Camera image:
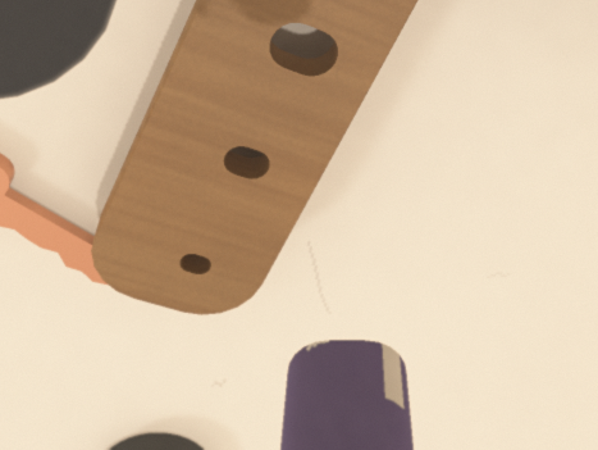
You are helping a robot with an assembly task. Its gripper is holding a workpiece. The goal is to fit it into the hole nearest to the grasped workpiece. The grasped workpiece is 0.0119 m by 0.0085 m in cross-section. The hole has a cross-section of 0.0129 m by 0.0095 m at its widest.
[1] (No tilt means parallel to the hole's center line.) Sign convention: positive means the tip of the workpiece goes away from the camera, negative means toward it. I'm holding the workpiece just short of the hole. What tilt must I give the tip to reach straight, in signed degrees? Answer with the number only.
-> -4.1

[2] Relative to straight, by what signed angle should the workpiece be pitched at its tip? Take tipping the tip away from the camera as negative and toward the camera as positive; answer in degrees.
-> +4.1°

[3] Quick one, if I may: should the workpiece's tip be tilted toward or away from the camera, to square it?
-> Toward

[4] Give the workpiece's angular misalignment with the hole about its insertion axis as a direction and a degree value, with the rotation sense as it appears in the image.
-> anticlockwise 25.8 deg

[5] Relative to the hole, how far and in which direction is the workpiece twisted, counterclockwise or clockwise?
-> It's twisted 25.8° counterclockwise.

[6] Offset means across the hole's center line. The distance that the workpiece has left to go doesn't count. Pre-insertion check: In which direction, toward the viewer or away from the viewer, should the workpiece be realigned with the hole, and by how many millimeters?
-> Toward the viewer, 1.2 mm

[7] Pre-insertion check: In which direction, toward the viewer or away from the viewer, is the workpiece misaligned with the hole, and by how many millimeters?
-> Away from the viewer, 1.2 mm

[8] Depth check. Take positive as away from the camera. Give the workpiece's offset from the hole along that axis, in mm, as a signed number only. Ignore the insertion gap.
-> +1.2

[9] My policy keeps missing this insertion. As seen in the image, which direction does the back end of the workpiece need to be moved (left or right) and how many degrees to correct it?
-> Right, 5.7 degrees

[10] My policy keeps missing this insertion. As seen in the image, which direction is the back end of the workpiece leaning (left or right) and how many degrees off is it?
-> Left, 5.7 degrees

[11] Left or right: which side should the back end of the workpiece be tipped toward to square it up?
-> Right
